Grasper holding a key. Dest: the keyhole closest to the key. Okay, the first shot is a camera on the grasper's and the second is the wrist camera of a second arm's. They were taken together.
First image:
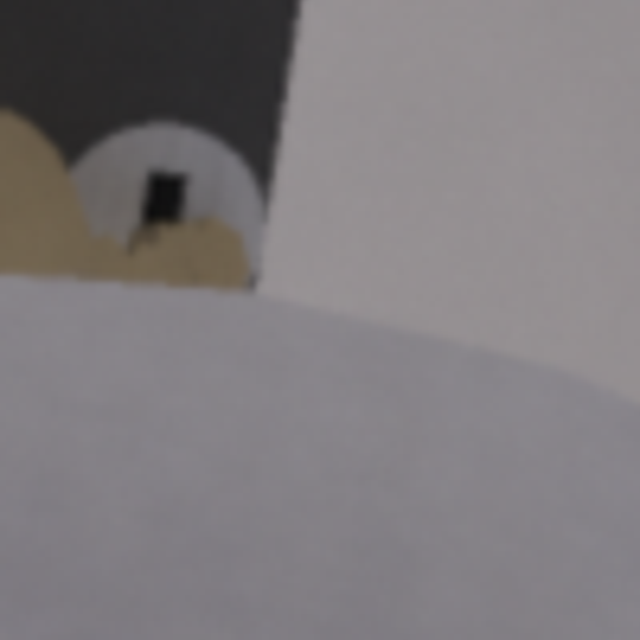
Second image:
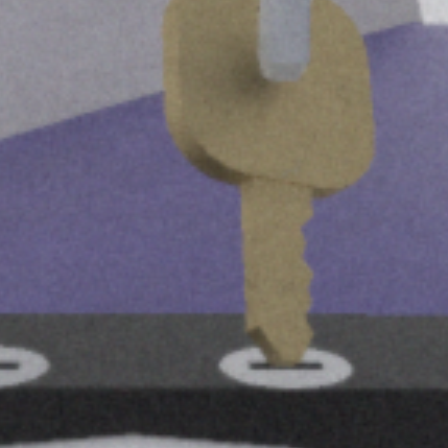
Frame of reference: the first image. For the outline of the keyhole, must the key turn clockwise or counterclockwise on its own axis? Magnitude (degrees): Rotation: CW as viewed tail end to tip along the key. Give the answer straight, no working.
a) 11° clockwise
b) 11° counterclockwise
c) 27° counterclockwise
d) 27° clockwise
d
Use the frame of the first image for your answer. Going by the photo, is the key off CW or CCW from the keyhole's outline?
It's off 27° CCW.
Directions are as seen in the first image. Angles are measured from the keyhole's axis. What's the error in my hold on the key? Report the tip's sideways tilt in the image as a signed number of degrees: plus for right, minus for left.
33°
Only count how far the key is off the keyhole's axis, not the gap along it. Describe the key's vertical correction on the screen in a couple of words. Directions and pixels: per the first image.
Move it up
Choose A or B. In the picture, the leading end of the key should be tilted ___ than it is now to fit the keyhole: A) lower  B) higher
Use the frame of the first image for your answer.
B
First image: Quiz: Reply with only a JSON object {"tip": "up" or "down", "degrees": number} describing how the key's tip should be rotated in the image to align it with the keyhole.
{"tip": "up", "degrees": 3}
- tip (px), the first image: (229, 253)
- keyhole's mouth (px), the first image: (159, 229)
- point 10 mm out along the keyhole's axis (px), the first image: (174, 270)
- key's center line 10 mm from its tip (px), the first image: (152, 280)
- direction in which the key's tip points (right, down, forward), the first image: [0.54, -0.14, 0.83]
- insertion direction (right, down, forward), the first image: [-0.01, -0.23, 0.97]
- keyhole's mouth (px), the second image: (285, 366)
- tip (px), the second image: (285, 363)
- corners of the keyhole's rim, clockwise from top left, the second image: (247, 362), (321, 362), (324, 370), (249, 370)
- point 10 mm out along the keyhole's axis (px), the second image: (289, 268)
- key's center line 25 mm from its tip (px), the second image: (272, 123)
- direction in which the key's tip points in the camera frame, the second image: [0.02, 0.98, -0.21]
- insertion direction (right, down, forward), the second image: [0.00, 0.94, 0.35]
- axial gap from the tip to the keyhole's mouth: 1.7 mm
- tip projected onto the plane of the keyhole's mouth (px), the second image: (285, 380)
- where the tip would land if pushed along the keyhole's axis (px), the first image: (226, 246)
